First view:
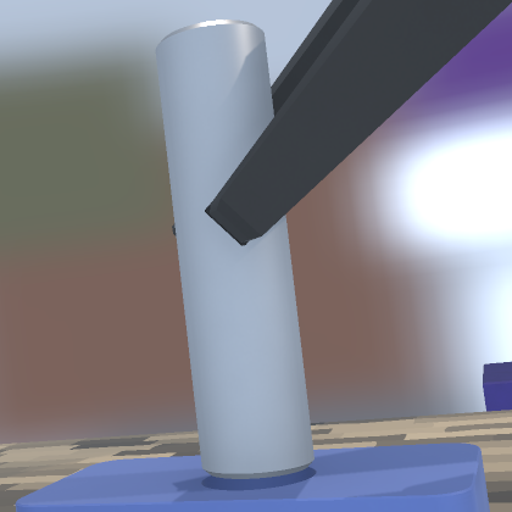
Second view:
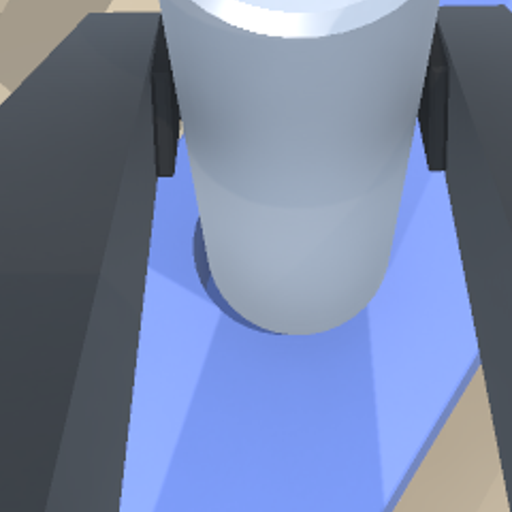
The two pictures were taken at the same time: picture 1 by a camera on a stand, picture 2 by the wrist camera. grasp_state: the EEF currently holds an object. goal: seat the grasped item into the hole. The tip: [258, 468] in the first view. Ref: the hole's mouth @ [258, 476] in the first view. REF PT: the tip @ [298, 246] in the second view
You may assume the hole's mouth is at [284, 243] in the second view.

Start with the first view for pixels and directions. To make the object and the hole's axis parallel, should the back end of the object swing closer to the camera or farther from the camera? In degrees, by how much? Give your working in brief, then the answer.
If it were straight, the object would be seen about 79° from end-on
It's seen about 79° from end-on
Its back end leans 79 - 79 = 0°
So: 0°
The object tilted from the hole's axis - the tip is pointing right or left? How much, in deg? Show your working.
Tip at [258, 468]
50 mm back along its center line: [234, 256]
If it were straight, that would be at [229, 256]
The difference has a component of 4.3 px right
At about 4.27 px/mm, that's 4.3 / 4.27 = 1.0 mm
Its back end leans asin(1.0 / 50) = 1° that way, so its tip points left
So: Left, 1°
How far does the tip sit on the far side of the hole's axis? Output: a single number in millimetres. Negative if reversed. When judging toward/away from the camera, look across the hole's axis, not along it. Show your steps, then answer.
The first view: tip at [258, 468], hole at [258, 476]
The second view: tip at [298, 246], hole at [284, 243]
Let g be the gap along the axis, d the offset away from the first view's camera, and s the offset to the right in the first view
s ≈ 0.3 mm
In the first view it looks 1.9 mm out along the axis: 0.98 g + 0.2 d = 1.9
In the second view it looks 2.0 mm across the axis (right is positive): 0.95 d - 0.3 s = 2.0
Solving: g = 1.5 mm, d = 2.2 mm
So: 2.2
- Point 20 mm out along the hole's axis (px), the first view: [246, 390]
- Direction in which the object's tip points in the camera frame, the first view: [0.11, 0.99, -0.04]
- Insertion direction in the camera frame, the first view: [0.13, 0.99, -0.04]
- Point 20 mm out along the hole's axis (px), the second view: [283, 197]
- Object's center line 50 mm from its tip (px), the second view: [298, 119]
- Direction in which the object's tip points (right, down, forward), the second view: [-0.01, 0.45, 0.89]
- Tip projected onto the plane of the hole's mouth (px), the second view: [298, 249]
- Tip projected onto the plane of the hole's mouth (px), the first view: [259, 474]
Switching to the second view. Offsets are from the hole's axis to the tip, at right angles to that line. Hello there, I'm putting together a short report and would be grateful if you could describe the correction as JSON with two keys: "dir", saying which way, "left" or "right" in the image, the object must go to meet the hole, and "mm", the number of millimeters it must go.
{"dir": "left", "mm": 2.0}
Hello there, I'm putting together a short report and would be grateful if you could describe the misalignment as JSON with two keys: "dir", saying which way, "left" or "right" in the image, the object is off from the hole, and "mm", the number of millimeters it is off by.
{"dir": "right", "mm": 2.0}
